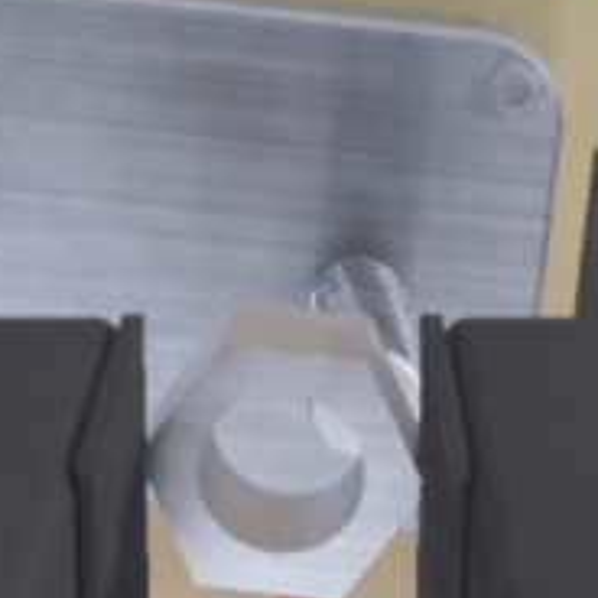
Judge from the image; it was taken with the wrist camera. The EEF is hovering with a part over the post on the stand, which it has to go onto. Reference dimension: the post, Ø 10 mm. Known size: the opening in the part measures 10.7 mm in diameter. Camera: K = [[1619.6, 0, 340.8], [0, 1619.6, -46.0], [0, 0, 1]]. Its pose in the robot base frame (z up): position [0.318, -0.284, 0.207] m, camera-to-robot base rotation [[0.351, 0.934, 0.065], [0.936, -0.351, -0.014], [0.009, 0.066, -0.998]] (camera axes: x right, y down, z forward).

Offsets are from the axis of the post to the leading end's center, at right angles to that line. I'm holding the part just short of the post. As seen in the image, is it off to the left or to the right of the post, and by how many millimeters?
To the left, 6 mm
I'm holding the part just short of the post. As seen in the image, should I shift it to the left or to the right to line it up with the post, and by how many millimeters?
To the right, 6 mm
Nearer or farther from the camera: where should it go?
farther
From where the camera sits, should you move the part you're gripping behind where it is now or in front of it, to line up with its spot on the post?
Behind
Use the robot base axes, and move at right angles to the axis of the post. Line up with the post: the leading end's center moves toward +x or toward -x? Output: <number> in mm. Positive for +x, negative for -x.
9
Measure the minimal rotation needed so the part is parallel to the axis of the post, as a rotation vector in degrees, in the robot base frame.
[-4, -2, 0]
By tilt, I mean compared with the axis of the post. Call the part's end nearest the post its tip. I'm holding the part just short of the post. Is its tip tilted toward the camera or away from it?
Toward the camera.
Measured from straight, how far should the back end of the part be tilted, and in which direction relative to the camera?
3°, toward the camera
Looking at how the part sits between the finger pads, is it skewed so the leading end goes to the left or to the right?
right
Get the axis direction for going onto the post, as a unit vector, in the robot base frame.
[0.00, 0.00, -1.00]
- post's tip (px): [366, 404]
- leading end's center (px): [290, 419]
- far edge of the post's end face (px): [366, 460]
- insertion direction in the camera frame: [-0.01, -0.07, 1.00]
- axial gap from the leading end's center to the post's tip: 23 mm
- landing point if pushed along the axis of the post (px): [296, 320]
